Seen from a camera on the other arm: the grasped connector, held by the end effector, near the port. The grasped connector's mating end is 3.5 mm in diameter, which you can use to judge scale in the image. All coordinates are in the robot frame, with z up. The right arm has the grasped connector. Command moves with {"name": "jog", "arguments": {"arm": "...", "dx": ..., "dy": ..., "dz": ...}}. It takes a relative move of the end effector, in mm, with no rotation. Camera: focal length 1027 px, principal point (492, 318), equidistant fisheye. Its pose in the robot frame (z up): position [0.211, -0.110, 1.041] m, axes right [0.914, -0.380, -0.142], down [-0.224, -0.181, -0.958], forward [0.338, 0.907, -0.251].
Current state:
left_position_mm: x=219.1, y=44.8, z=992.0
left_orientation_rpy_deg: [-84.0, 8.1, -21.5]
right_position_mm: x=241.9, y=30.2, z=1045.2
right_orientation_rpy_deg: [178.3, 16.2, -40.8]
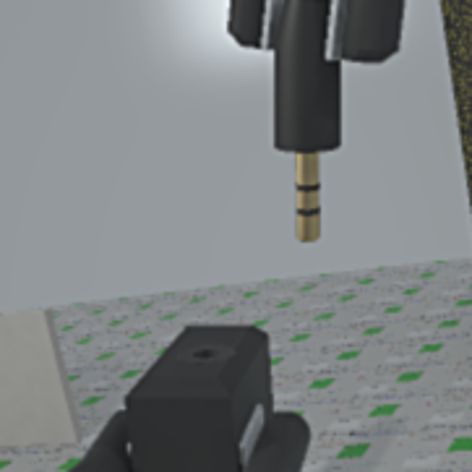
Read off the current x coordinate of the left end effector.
219.1 mm
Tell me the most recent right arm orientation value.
[178.3, 16.2, -40.8]
